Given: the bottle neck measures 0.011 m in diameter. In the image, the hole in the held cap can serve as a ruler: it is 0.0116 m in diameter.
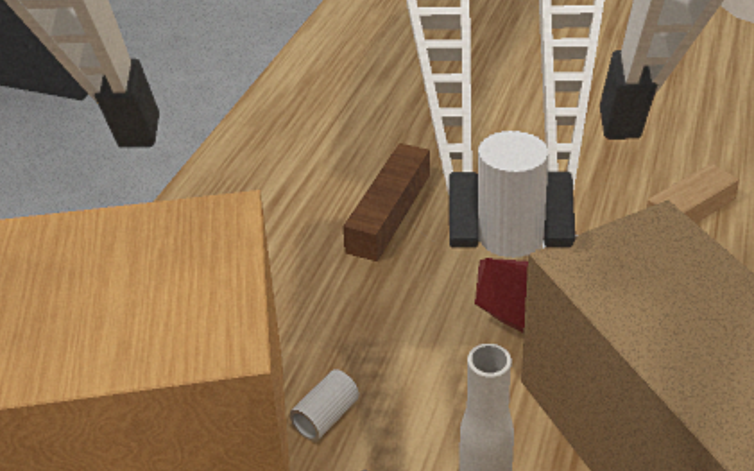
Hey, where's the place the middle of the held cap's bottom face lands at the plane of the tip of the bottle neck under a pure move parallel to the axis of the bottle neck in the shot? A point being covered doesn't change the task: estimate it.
[505, 359]
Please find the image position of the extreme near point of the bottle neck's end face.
[488, 376]
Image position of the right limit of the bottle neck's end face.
[511, 360]
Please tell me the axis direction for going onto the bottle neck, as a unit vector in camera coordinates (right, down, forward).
[0.02, 0.84, 0.54]
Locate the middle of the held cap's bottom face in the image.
[510, 235]
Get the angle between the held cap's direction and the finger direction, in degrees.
54
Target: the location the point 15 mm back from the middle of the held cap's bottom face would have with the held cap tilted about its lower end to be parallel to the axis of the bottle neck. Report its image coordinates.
[513, 184]
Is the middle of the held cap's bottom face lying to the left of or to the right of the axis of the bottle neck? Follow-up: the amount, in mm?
4 mm right
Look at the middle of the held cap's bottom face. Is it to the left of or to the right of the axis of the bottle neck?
right
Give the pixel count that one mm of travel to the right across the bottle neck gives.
4.0
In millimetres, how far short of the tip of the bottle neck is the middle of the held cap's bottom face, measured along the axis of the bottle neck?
41 mm
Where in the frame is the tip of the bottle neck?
[489, 359]
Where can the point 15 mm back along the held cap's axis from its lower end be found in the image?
[512, 183]
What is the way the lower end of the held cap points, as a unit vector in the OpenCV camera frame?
[0.03, 0.85, 0.53]
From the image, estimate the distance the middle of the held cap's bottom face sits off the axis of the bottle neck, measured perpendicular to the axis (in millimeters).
4
